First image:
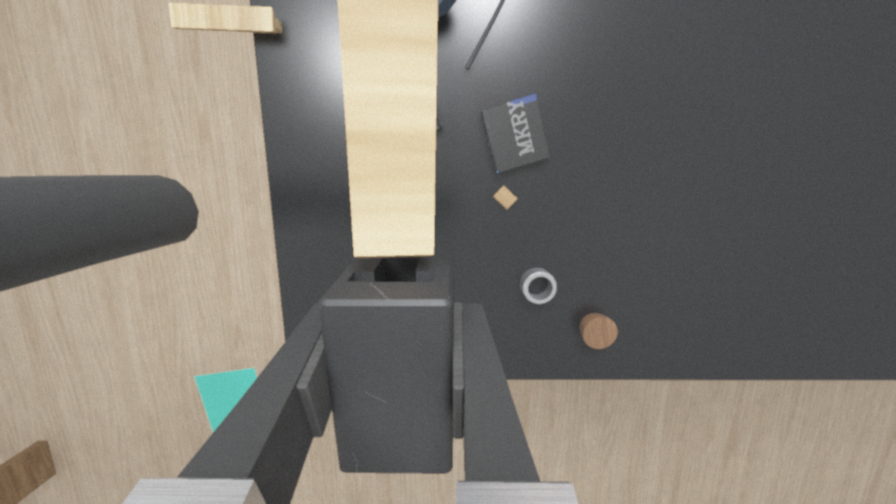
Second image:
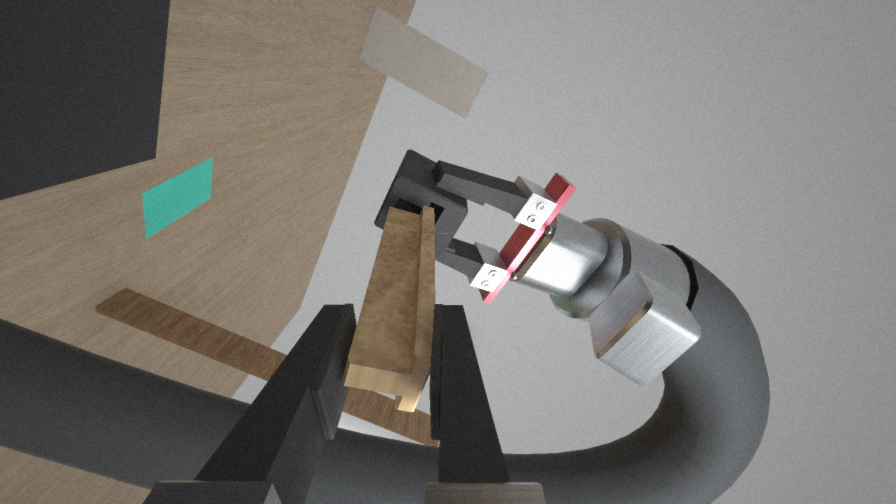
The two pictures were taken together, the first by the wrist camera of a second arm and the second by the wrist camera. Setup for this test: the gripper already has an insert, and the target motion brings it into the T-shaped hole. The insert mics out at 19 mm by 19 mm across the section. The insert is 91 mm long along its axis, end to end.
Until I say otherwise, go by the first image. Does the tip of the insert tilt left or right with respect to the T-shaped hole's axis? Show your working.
Tip at (394, 245)
50 mm back along its center line: (389, 30)
If it were straight, that would be at (383, 33)
The difference has a component of 6.1 px right
At about 4.55 px/mm, that's 6.1 / 4.55 = 1.3 mm
Its back end leans asin(1.3 / 50) = 1° that way, so its tip points left
Answer: Left

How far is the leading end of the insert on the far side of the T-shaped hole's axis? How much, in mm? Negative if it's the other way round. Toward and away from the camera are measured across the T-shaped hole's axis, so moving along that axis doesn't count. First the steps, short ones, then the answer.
The first image: tip at (394, 245), T-shaped hole at (396, 266)
The second image: tip at (408, 220), T-shaped hole at (414, 216)
Let g be the gap along the axis, d the offset away from the first image's camera, and s the offset to the right in the first image
s ≈ -0.4 mm
In the first image it looks 5.7 mm out along the axis: 0.94 g + 0.33 d = 5.7
In the second image it looks -2.5 mm across the axis (right is positive): -1.0 d + 0.06 s = -2.5
Solving: g = 5.2 mm, d = 2.5 mm
Answer: 2.5

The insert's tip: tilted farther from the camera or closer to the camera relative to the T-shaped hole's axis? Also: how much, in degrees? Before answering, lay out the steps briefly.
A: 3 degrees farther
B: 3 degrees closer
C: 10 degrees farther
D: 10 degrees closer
Tip at (394, 245)
50 mm back along its center line: (389, 30)
If it were straight, that would be at (383, 33)
The difference has a component of 3.0 px closer to the camera
At about 1.34 px/mm, that's 3.0 / 1.34 = 2.2 mm
Its back end leans asin(2.2 / 50) = 3° that way, so its tip points farther from the camera
Answer: A

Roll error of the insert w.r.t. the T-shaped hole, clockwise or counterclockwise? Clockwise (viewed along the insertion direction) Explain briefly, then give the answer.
Across its tip, its midline runs from (360, 246) to (426, 245)
Matched to the T-shaped hole, that would run from (361, 244) to (426, 246)
So it's rolled about 10° counterclockwise
Answer: Counterclockwise
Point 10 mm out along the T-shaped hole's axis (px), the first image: (395, 230)
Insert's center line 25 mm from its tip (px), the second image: (404, 246)
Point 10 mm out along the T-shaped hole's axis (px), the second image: (412, 225)
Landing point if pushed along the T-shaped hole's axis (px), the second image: (409, 215)
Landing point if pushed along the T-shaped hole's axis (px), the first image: (395, 263)
